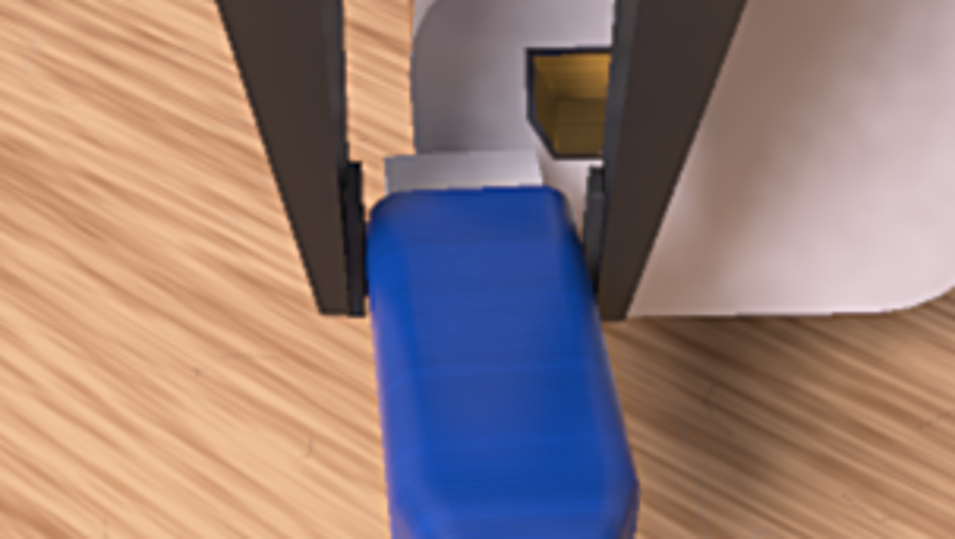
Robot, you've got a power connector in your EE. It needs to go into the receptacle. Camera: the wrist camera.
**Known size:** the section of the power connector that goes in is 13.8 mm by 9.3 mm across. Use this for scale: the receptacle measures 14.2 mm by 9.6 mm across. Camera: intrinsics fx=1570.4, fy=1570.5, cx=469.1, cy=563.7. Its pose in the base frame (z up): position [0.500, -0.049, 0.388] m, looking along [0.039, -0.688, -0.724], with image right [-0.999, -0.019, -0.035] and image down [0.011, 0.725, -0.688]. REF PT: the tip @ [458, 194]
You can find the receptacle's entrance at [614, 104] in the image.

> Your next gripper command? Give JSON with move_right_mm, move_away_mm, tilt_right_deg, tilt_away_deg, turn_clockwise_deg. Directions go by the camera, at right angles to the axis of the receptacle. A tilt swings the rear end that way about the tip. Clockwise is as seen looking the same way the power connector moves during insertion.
{"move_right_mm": 14.3, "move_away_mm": -8.2, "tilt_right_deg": -7, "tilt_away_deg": -2, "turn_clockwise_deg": -3}
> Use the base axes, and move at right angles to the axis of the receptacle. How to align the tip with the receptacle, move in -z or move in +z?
+z
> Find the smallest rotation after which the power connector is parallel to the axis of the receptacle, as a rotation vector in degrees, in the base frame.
[2, 0, -7]
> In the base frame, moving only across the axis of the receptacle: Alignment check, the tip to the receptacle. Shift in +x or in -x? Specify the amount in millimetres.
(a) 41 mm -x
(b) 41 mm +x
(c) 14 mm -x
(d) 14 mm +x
c
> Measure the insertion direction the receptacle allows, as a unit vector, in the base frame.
[0.00, -1.00, 0.00]
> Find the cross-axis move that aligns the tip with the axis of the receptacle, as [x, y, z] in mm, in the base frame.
[-14.3, 0.0, 8.4]
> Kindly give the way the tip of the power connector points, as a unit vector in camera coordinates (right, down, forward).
[-0.10, -0.74, 0.66]
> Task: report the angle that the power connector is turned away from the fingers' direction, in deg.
87 deg
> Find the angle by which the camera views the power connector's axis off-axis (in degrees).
35 deg
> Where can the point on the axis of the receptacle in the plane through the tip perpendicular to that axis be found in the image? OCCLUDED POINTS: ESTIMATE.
[614, 110]
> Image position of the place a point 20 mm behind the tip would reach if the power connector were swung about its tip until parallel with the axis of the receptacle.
[452, 327]
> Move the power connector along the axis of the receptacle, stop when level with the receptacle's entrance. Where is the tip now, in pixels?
[458, 188]
